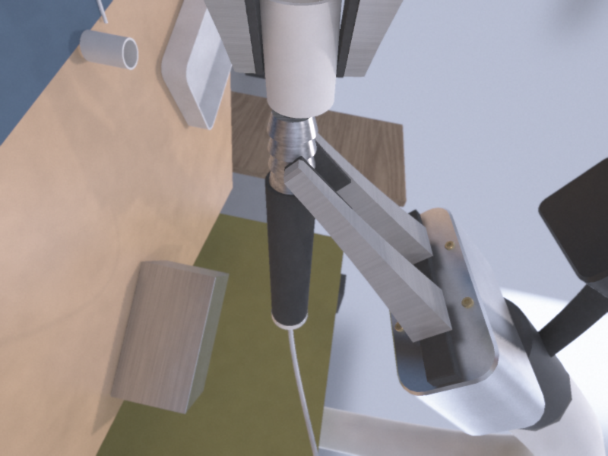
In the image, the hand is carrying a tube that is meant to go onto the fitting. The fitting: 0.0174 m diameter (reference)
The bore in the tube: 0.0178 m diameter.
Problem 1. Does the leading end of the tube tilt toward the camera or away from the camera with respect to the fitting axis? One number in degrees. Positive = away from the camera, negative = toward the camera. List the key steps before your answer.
If it were straight, the tube would be seen about 62° from end-on
It's seen about 58° from end-on
Its tail end leans 62 - 58 = 4° toward the camera, so its leading end points away from the camera
=> 4
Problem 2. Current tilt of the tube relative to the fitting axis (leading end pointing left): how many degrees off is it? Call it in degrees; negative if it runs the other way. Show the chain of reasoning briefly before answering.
Leading end at (300, 98)
20 mm back along its center line: (300, 31)
If it were straight, that would be at (302, 29)
The difference has a component of 2.2 px left
At about 3.75 px/mm, that's 2.2 / 3.75 = 0.6 mm
Its tail end leans asin(0.6 / 20) = 2° that way, so its leading end points right
=> -2
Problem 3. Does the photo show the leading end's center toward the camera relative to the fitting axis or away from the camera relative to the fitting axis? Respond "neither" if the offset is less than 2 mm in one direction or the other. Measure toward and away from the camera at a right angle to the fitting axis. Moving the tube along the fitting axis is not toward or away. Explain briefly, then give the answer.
Leading end at (300, 98), fitting at (292, 111)
Gap along the axis ≈ 6.1 mm
Pushed straight on, it lands at (300, 116)
Its miss has a component of 5.1 px toward the camera
Scale that way ≈ 1.62 px/mm
Offset = 5.1 / 1.62 = 3.1 mm
=> toward
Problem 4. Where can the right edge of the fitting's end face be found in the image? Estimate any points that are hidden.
(313, 111)
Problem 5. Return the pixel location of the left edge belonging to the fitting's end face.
(271, 110)
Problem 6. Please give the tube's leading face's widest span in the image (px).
67
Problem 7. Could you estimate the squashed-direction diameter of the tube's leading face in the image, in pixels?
38
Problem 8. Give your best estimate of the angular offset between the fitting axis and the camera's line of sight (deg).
60
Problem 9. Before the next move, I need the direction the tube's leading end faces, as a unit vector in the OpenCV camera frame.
[-0.01, 0.62, 0.78]
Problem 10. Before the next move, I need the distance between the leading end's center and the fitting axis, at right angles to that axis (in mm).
4.0
